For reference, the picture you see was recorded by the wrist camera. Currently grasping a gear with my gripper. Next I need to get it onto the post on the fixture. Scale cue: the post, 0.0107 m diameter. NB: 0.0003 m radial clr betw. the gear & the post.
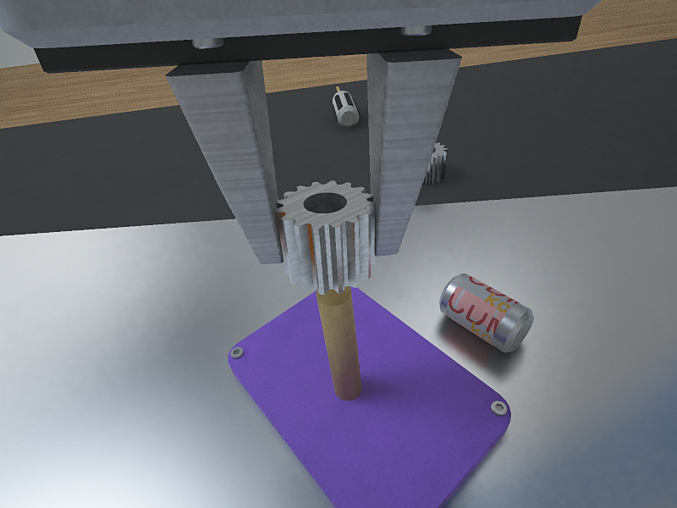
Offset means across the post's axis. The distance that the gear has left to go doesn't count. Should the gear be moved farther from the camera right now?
No
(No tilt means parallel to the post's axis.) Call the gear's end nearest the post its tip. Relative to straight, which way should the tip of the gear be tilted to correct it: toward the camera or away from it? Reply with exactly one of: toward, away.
away
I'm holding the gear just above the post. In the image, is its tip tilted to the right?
No
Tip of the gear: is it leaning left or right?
Left.
